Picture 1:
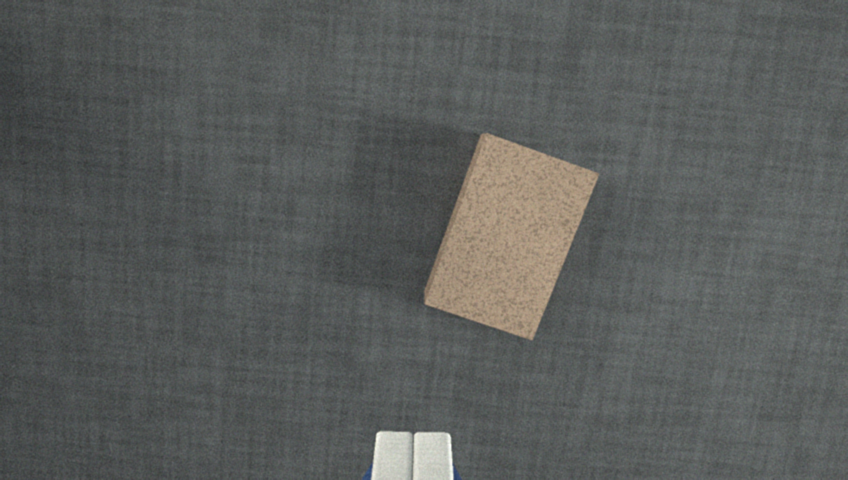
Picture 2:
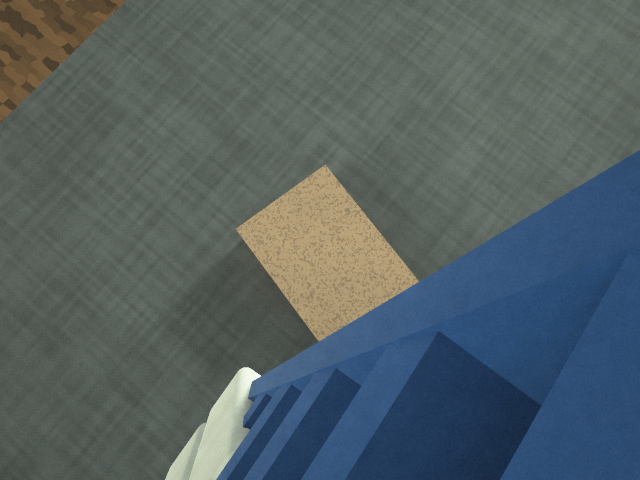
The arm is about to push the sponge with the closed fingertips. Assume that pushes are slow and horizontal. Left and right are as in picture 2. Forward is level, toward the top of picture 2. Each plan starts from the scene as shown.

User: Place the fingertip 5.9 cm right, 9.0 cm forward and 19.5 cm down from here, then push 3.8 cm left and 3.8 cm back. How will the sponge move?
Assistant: It slides along with almost no turn.

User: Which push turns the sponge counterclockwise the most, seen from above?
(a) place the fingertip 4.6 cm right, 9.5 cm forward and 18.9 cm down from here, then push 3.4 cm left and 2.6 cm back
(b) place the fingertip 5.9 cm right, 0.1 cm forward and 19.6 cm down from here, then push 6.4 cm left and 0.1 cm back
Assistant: (a)

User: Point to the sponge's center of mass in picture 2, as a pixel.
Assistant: (332, 267)

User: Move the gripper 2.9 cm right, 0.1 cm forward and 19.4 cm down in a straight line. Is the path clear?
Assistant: No

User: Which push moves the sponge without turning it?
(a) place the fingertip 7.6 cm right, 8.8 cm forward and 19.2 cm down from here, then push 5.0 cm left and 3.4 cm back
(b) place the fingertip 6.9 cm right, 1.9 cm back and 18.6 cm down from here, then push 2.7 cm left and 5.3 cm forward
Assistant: (a)

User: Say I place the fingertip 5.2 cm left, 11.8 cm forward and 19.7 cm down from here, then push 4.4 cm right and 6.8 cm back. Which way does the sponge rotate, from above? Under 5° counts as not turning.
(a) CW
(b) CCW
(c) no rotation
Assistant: b

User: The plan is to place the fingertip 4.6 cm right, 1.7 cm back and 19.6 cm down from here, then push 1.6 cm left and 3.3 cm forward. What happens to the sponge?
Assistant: It slides along with almost no turn.

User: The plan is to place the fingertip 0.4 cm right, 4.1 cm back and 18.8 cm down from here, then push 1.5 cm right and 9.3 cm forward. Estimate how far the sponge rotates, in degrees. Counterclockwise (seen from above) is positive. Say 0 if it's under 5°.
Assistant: 25

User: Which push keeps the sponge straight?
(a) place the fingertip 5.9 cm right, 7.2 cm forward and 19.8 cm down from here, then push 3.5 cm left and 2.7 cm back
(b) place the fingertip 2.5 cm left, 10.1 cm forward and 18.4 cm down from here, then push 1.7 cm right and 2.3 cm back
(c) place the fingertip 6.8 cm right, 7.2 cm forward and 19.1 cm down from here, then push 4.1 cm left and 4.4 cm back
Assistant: (b)

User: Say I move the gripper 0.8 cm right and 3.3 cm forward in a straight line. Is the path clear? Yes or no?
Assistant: Yes

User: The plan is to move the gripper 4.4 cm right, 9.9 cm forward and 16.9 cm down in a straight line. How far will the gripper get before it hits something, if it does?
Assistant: All the way

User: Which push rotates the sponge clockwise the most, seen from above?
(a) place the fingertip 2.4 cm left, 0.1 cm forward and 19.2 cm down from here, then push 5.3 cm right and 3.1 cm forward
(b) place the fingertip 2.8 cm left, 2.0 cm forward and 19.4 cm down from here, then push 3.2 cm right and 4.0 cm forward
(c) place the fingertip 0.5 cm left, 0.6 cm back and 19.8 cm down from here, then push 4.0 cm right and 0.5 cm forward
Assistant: (b)
